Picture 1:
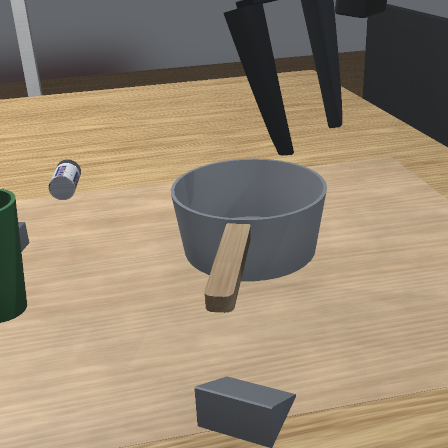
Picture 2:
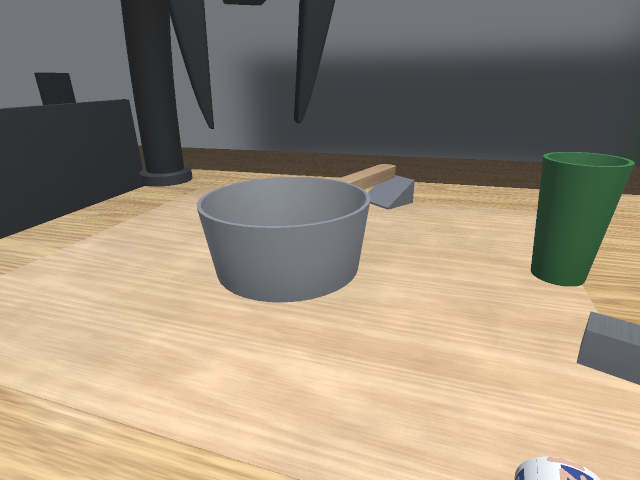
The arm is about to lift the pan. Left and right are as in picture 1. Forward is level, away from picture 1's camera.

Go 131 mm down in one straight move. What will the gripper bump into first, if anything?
The pan
